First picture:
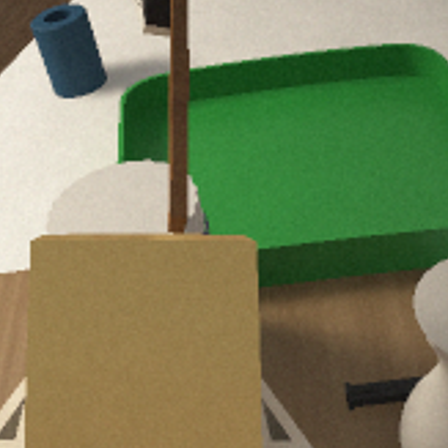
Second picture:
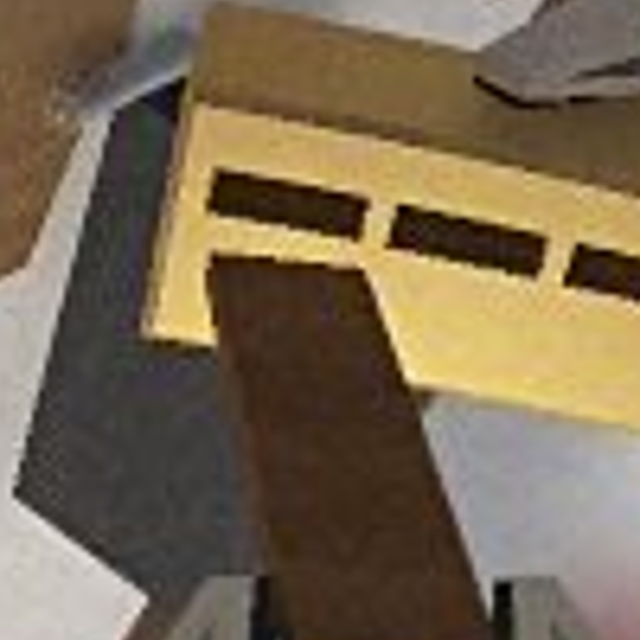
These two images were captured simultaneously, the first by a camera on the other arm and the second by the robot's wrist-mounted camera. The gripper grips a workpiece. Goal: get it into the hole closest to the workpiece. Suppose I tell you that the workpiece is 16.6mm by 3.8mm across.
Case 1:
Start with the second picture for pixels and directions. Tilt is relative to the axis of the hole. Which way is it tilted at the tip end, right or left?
left

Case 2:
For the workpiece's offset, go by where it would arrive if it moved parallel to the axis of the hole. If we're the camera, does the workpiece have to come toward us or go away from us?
away from us

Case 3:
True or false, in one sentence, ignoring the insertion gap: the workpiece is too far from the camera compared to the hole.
False, it is not too far from the camera.
